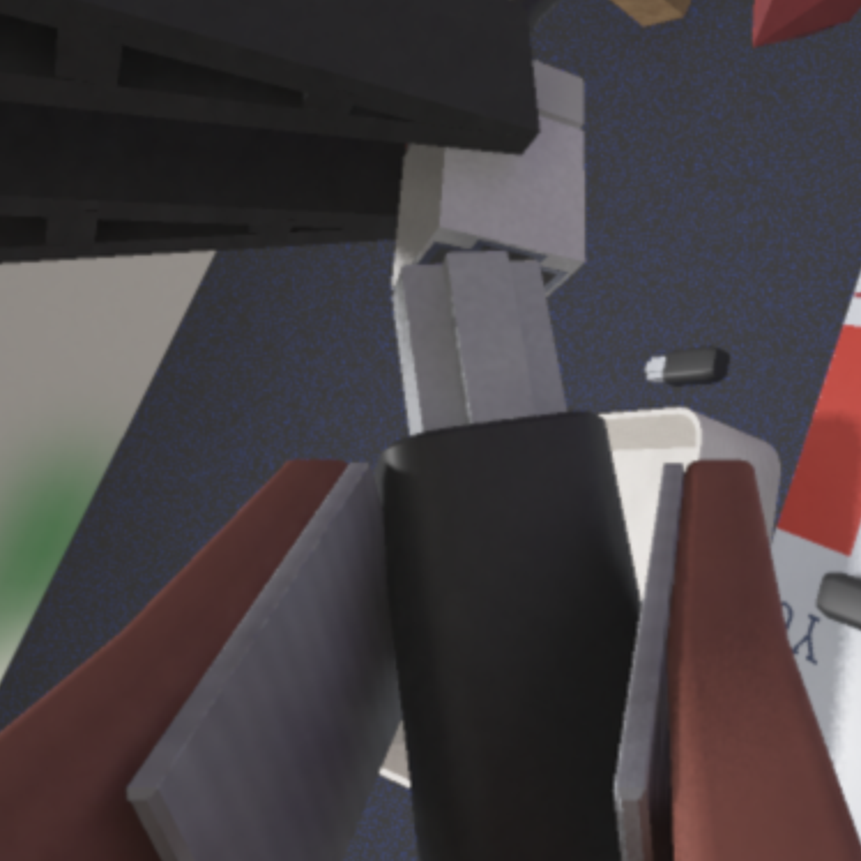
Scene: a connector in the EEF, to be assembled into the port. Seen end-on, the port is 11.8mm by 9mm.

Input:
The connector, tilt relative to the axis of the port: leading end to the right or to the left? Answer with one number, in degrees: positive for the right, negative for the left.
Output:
-10.5
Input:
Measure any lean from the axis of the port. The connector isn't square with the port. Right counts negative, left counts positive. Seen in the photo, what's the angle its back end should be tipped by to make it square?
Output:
10.5°
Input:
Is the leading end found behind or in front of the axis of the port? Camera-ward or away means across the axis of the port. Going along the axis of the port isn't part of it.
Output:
in front
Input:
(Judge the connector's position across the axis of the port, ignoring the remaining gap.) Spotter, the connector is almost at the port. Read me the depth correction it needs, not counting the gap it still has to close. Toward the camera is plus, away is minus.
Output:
-7.7 mm
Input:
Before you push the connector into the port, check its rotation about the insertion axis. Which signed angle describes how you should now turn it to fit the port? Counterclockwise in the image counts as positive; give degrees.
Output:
-11.2°
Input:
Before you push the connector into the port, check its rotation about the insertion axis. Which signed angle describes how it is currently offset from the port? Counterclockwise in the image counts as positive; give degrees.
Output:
+11.2°
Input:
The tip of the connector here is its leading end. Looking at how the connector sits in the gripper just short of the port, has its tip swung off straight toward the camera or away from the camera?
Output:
Its tip has swung 4.1° toward the camera.
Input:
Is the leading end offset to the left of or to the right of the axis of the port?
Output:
left
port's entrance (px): x=487, y=275
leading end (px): x=465, y=277
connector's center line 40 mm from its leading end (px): x=541, y=760
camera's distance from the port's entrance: 8.9 cm
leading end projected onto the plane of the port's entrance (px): x=467, y=235
